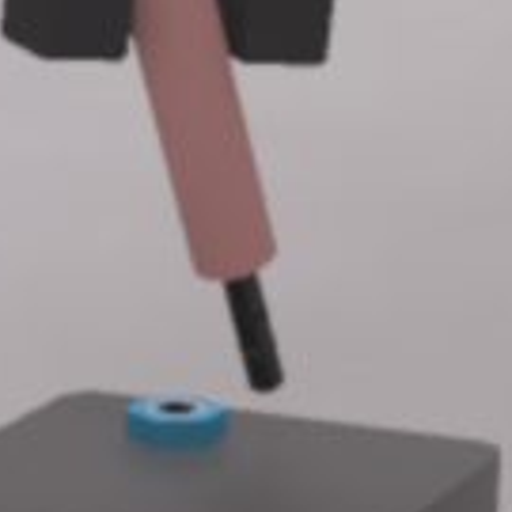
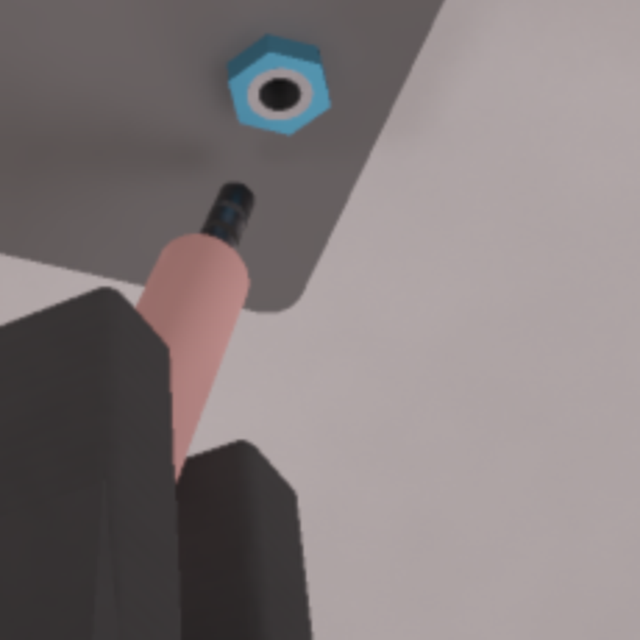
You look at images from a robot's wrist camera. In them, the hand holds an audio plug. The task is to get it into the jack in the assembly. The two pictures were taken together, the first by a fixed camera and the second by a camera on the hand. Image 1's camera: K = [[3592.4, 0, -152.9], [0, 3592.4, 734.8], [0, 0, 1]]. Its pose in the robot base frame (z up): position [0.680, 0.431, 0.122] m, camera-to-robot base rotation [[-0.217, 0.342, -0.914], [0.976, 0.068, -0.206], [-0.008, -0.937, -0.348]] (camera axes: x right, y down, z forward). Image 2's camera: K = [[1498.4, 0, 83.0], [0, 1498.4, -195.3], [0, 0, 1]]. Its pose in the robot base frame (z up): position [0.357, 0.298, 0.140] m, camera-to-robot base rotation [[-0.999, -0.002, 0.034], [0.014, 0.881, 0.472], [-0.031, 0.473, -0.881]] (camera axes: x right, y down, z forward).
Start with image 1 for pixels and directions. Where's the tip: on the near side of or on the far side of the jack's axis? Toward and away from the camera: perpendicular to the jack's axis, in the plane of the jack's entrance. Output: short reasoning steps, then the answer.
Image 1: tip at (267, 386), jack at (176, 408)
Image 2: tip at (237, 195), jack at (279, 94)
Let g be the gap along the axis, d the offset away from image 1's camera, and s the offset to the right in image 1
s ≈ 8.7 mm
In image 1 it looks 2.2 mm out along the axis: 0.97 g + 0.26 d = 2.2
In image 2 it looks -5.1 mm across the axis (right is positive): 1.0 d - 0.04 s = -5.1
Solving: g = 3.5 mm, d = -4.8 mm
Answer: Near side

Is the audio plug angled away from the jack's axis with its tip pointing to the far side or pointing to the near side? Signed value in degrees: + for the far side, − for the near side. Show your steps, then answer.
If it were straight, the audio plug would be seen about 75° from end-on
It's seen about 61° from end-on
Its rear end leans 75 - 61 = 14° to the near side, so its tip points to the far side
Answer: 14

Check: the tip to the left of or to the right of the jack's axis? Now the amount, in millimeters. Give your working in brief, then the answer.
Tip at (267, 386), jack at (176, 408)
Gap along the axis ≈ 3.6 mm
Pushed straight in, it lands at (266, 423)
Its miss has a component of 90.8 px right
Scale that way ≈ 10.46 px/mm
Offset = 90.8 / 10.46 = 8.7 mm
Answer: 8.7 mm right

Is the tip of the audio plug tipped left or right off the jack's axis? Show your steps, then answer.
Tip at (267, 386)
30 mm back along its center line: (195, 105)
If it were straight, that would be at (278, 70)
The difference has a component of 81.8 px left
At about 11.01 px/mm, that's 81.8 / 11.01 = 7.4 mm
Its rear end leans asin(7.4 / 30) = 14° that way, so its tip points right
Answer: Right
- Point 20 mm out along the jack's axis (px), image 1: (181, 204)
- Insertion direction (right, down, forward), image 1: [0.01, 0.94, 0.35]
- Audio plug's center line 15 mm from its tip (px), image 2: (200, 282)
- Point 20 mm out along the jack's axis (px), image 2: (300, 252)
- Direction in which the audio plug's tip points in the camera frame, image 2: [0.31, -0.25, 0.92]
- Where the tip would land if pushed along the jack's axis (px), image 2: (235, 169)
